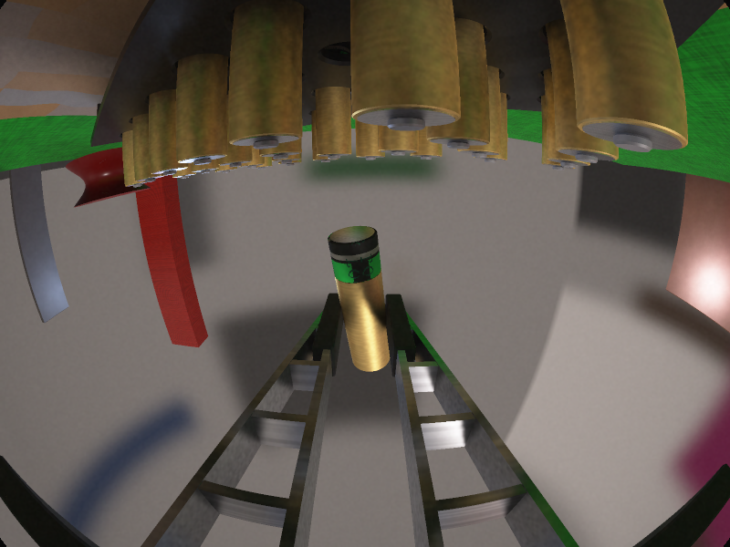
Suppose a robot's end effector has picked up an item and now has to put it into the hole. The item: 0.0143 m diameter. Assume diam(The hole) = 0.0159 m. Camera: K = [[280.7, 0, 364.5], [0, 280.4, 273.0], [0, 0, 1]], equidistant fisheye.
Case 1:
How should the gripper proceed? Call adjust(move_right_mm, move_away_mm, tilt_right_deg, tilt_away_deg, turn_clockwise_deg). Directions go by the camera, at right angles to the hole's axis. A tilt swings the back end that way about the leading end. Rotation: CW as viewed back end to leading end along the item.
adjust(0.5, -0.6, -6, -8, 0)
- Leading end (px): (352, 233)
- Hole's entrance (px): (350, 54)
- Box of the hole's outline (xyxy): [321, 43, 379, 64]
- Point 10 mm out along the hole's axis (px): (350, 86)
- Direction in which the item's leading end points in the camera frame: [-0.12, -0.87, -0.48]
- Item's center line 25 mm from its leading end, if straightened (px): (354, 311)
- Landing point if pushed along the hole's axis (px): (348, 55)
